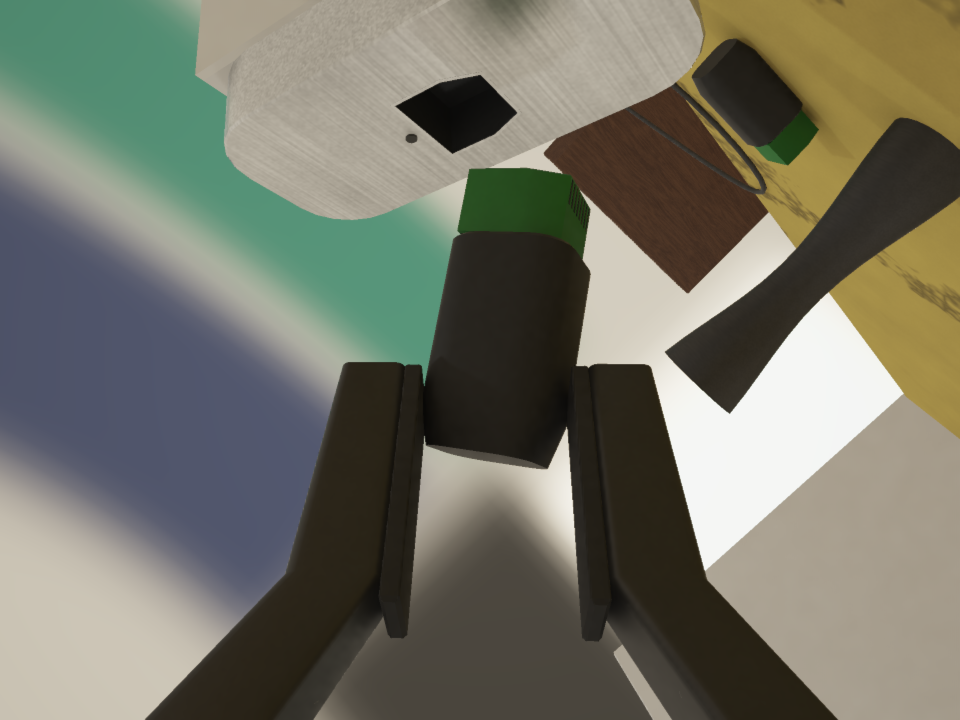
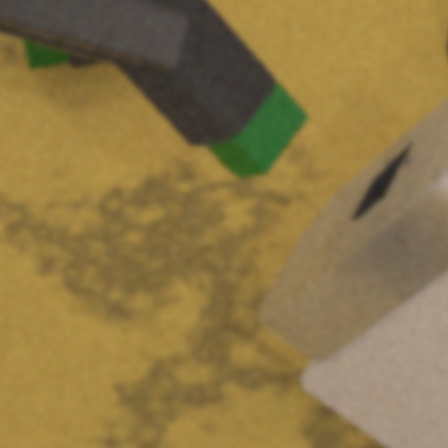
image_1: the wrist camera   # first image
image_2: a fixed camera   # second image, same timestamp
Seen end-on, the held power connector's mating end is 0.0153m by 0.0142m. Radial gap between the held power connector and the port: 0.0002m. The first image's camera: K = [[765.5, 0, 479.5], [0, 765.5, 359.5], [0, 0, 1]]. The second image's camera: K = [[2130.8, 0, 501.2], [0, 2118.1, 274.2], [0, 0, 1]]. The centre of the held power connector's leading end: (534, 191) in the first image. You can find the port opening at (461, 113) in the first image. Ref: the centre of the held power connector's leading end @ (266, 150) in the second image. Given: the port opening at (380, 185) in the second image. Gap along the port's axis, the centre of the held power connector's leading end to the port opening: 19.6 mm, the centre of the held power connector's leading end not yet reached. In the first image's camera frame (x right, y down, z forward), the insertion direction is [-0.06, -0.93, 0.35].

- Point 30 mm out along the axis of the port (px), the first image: (472, 280)
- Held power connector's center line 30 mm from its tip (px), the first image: (498, 394)
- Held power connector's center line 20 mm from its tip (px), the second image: (198, 74)
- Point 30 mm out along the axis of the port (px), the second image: (251, 88)
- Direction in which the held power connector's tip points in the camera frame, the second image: [0.58, 0.67, 0.46]
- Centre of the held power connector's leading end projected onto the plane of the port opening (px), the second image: (349, 211)
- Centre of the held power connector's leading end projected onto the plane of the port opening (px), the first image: (523, 82)
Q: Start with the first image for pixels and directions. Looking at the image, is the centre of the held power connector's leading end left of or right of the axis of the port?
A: Right
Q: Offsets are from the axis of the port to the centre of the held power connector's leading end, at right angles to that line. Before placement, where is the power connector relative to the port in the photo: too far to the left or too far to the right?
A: It's too far to the right.
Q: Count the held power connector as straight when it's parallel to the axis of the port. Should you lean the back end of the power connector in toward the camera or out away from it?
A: toward
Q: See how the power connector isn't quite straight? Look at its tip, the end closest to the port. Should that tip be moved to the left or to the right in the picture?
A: Left
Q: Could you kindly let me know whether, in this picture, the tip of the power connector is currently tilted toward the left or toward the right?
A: The tip is tilted toward the right.
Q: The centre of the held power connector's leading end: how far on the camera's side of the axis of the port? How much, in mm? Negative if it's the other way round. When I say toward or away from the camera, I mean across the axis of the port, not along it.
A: 5.7
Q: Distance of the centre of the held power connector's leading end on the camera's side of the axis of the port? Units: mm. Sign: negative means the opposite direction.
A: 5.7
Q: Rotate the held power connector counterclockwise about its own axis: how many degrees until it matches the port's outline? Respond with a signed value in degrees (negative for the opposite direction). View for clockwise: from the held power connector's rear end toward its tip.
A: 12
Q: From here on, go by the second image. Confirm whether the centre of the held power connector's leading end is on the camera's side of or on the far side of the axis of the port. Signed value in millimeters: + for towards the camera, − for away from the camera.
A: -8.9
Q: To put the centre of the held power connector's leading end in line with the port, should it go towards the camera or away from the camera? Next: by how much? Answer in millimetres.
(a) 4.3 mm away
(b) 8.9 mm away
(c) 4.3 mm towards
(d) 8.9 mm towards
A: d
